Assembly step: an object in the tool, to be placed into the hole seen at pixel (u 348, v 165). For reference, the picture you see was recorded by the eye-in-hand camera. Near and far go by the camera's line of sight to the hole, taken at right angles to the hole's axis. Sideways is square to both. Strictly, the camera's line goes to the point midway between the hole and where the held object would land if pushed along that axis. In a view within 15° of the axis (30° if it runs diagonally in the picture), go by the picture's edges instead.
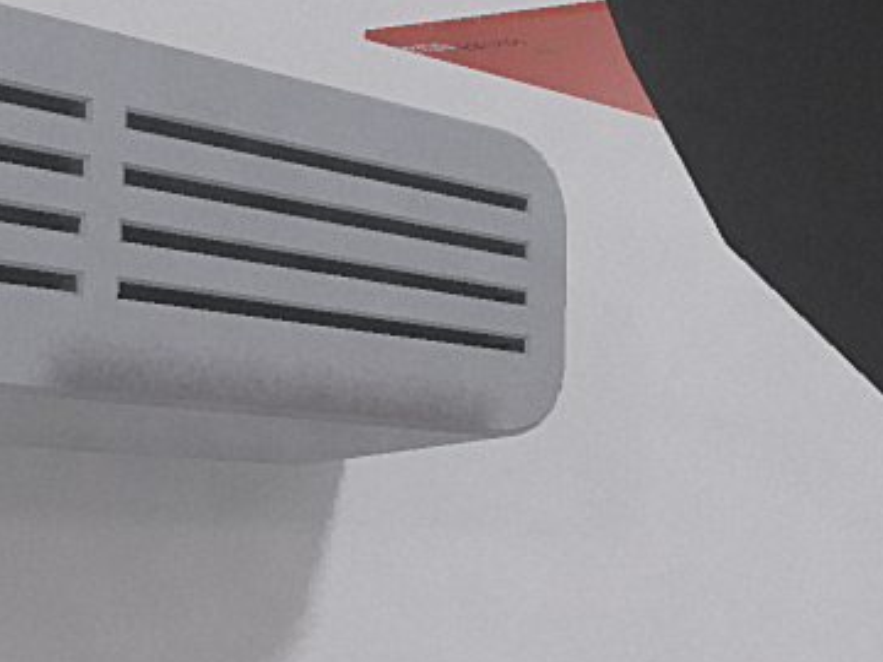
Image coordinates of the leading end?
(586, 96)
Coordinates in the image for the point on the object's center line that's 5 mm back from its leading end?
(616, 94)
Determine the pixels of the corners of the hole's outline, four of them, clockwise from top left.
(133, 111), (526, 197), (526, 211), (132, 128)
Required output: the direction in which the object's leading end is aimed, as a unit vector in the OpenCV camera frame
[-0.72, -0.07, 0.69]
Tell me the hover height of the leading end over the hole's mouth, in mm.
42.1 mm
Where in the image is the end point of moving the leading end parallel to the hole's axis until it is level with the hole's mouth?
(366, 170)
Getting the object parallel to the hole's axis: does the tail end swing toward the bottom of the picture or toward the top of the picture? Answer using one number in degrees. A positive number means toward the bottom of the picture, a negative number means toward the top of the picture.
-9
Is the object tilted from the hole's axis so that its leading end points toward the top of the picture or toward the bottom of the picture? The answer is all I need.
up
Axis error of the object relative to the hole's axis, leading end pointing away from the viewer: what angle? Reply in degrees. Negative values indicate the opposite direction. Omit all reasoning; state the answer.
6
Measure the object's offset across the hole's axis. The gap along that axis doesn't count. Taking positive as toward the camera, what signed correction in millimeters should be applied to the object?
+2.2 mm
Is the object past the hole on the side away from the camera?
Yes
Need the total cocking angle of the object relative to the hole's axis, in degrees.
11 deg
